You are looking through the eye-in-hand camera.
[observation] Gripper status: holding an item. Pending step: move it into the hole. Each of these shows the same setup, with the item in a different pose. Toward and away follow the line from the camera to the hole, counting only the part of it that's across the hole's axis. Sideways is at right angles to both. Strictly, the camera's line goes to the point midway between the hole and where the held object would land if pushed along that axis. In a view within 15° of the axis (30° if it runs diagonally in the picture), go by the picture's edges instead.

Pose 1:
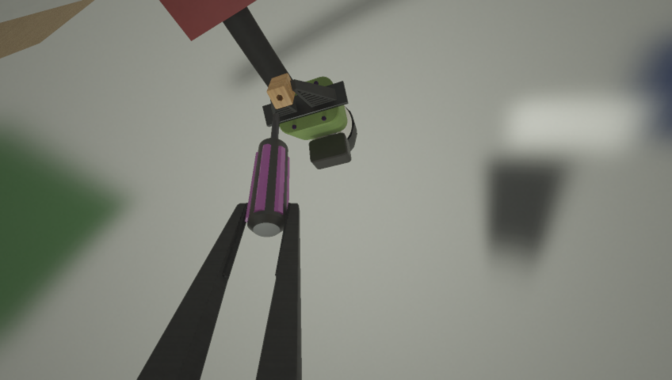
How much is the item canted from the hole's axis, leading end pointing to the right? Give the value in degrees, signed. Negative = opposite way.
-6.3
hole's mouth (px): (279, 97)
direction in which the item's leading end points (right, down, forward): [-0.11, -0.75, 0.65]

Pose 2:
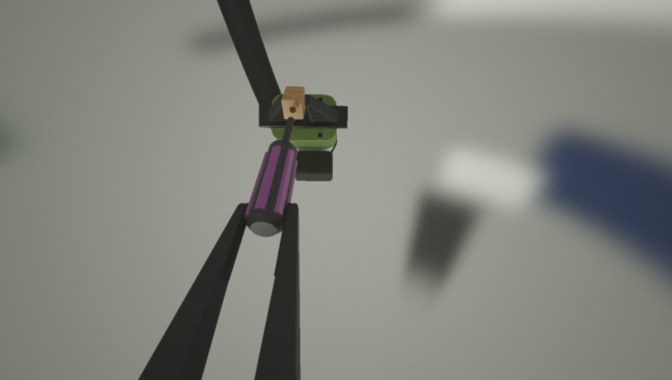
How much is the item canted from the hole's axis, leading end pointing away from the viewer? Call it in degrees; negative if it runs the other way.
0.0
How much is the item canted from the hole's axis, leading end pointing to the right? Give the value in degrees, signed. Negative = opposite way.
0.0
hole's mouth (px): (292, 109)
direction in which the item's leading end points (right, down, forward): [0.00, -0.72, 0.69]

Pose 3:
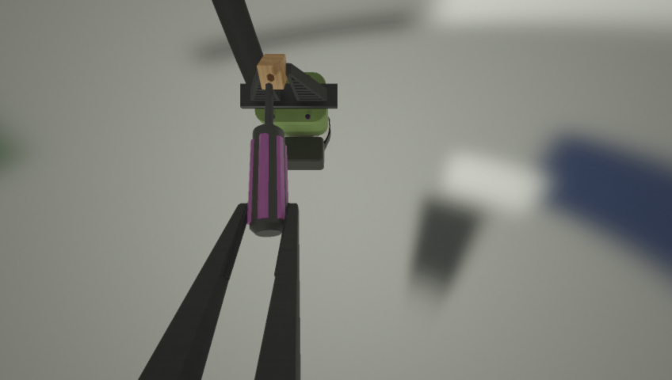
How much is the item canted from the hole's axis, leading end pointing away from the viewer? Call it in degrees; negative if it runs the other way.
-13.5
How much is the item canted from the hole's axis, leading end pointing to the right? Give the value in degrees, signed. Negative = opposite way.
-16.9
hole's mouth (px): (270, 77)
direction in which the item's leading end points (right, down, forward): [-0.11, -0.91, 0.41]

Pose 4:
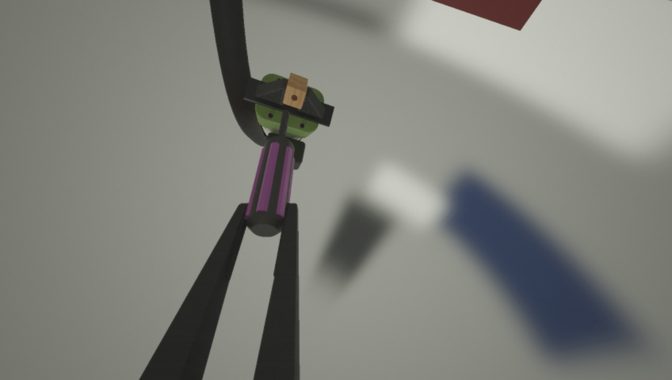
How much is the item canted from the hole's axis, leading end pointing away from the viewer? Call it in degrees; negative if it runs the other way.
-1.7
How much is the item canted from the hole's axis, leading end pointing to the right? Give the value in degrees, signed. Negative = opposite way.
-1.6
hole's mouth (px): (294, 97)
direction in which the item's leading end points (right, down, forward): [-0.03, -0.77, 0.64]

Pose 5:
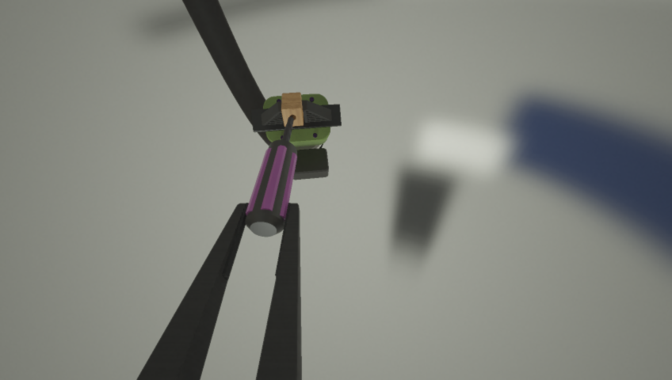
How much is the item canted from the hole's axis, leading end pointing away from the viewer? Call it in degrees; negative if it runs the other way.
3.1
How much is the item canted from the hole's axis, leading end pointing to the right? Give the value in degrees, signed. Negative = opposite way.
7.6
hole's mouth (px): (292, 117)
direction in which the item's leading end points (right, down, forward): [0.00, -0.72, 0.69]

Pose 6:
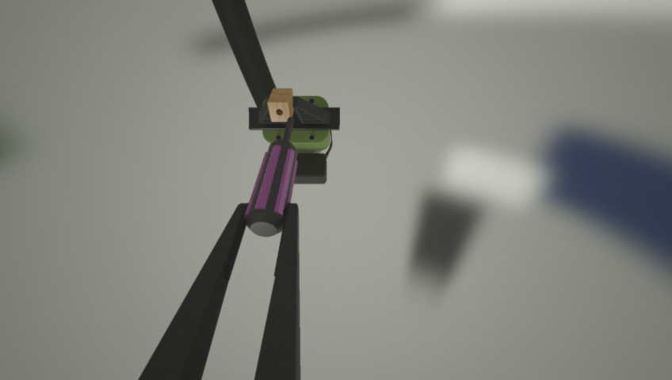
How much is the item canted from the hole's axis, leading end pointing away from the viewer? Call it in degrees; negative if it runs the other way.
0.0
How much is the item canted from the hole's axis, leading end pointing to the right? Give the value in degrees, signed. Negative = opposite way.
0.0
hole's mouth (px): (279, 112)
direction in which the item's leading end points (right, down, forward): [0.00, -0.72, 0.69]

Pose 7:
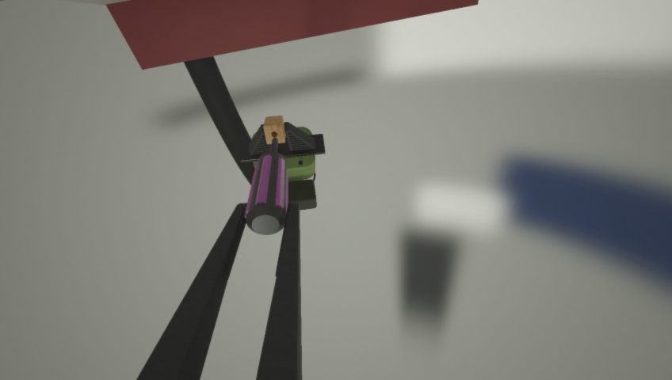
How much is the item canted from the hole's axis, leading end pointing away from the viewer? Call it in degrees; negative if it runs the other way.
0.0
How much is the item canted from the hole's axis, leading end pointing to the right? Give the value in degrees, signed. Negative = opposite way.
0.0
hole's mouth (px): (274, 134)
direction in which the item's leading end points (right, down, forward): [-0.16, -0.56, 0.81]

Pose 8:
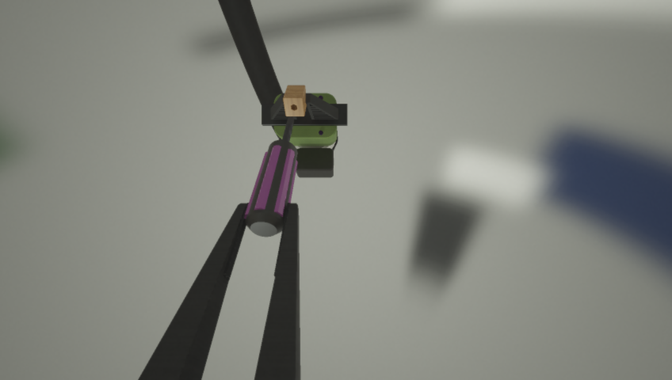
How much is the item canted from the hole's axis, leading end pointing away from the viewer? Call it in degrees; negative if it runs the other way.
0.0
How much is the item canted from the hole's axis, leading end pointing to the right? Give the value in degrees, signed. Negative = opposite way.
0.0
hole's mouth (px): (294, 107)
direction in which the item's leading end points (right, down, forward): [0.00, -0.72, 0.69]
